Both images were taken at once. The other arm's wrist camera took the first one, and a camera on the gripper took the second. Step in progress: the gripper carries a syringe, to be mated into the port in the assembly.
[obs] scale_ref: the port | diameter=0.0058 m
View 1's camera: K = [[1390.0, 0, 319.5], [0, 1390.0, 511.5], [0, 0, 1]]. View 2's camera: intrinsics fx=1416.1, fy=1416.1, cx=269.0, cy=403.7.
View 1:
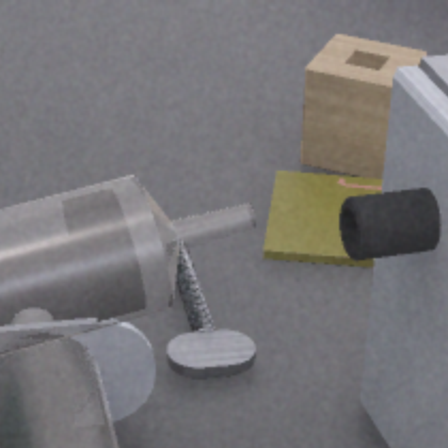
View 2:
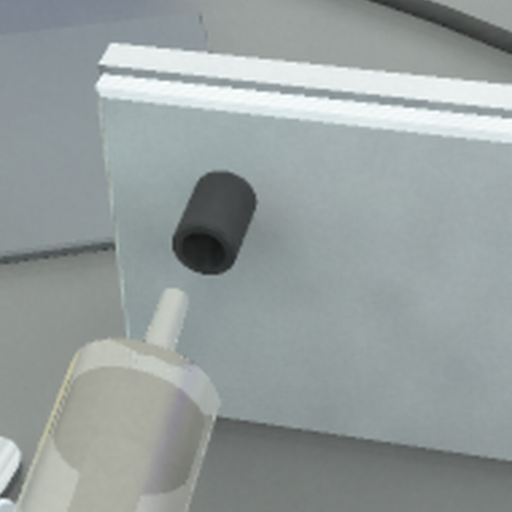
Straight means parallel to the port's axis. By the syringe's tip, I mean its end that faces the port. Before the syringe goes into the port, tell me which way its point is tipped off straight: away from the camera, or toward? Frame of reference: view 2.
Toward
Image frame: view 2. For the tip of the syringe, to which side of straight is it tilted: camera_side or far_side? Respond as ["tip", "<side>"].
["tip", "camera_side"]
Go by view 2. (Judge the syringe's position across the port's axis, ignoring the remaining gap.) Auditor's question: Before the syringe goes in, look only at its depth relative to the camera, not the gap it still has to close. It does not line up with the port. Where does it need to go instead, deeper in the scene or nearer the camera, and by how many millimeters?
Deeper in the scene, 4 mm
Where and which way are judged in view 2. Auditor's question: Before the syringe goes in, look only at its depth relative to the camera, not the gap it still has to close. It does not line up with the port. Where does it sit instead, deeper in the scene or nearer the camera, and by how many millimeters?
Nearer the camera, 4 mm
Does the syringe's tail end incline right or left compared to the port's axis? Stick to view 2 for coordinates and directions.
right
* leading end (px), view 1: (252, 215)
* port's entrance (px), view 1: (349, 229)
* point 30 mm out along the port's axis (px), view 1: (128, 258)
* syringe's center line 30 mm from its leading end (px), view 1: (21, 277)
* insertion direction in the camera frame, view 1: [0.94, -0.18, 0.30]
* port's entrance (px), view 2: (203, 251)
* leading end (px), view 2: (176, 297)
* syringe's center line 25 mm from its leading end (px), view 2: (114, 473)
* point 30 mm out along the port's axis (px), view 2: (133, 418)
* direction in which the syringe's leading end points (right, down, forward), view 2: [0.22, -0.79, 0.56]
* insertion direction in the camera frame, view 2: [0.23, -0.69, 0.69]
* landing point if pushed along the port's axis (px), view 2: (206, 224)
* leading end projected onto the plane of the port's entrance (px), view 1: (354, 202)
